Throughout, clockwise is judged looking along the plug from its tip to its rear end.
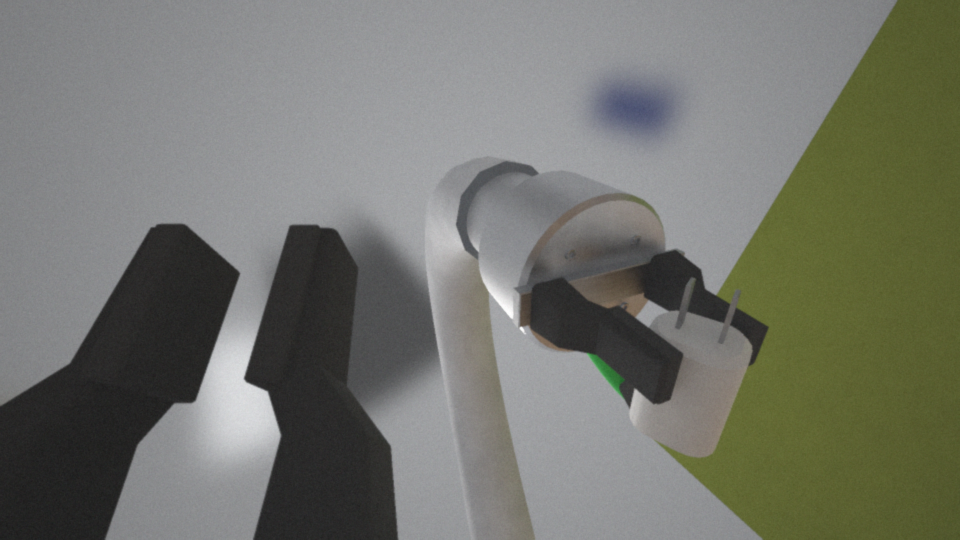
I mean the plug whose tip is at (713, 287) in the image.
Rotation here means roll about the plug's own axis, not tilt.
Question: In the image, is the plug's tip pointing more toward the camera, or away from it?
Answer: Toward
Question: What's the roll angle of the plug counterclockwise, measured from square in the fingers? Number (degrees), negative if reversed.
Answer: 29
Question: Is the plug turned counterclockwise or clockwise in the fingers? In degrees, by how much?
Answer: Counterclockwise, 29°
